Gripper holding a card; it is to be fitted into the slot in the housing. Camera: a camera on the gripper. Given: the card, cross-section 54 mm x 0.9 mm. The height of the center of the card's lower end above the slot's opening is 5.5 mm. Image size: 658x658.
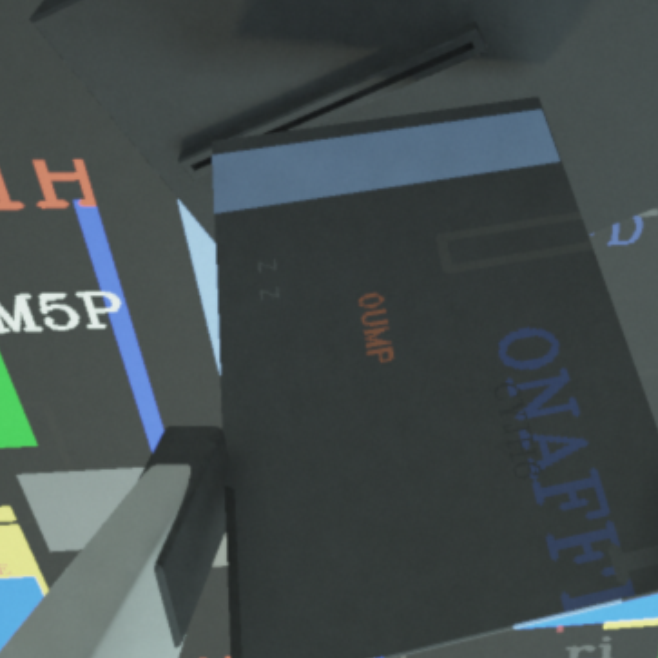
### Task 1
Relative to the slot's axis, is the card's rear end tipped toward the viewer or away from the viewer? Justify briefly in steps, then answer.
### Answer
Tip at (380, 119)
50 mm back along its center line: (430, 368)
If it were straight, that would be at (361, 320)
The difference has a component of 49.5 px away from the viewer
At about 5.71 px/mm, that's 49.5 / 5.71 = 8.7 mm
Its rear end leans asin(8.7 / 50) = 10° that way, so its tip points toward the viewer
=> Away
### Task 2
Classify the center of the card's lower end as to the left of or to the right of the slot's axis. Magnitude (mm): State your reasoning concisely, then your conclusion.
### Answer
Tip at (380, 119), slot at (329, 108)
Gap along the axis ≈ 5.5 mm
Pushed straight in, it lands at (382, 103)
Its miss has a component of 51.6 px to the right
Scale that way ≈ 6.0 px/mm
Offset = 51.6 / 6.0 = 8.6 mm
=> Right, 8.6 mm
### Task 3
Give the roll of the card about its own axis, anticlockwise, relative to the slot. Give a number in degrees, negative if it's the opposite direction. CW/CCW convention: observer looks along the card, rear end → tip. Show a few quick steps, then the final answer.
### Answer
Across its tip, its midline runs from (221, 141) to (530, 98)
Matched to the slot, that would run from (246, 182) to (519, 53)
So it's rolled about 23° clockwise
=> -23
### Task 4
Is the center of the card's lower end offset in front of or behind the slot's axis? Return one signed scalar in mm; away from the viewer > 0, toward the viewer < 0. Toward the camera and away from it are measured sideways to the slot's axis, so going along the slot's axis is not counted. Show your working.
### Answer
Tip at (380, 119), slot at (329, 108)
Gap along the axis ≈ 5.5 mm
Pushed straight in, it lands at (382, 103)
Its miss has a component of 13.1 px toward the viewer
Scale that way ≈ 5.09 px/mm
Offset = 13.1 / 5.09 = 2.6 mm
=> -2.6
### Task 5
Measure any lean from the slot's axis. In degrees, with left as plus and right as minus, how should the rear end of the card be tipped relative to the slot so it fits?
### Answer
+12°
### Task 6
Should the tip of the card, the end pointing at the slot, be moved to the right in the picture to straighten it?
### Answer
Yes
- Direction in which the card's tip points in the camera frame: [-0.25, -0.73, 0.64]
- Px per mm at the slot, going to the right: 6.0
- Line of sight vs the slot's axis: 30 degrees
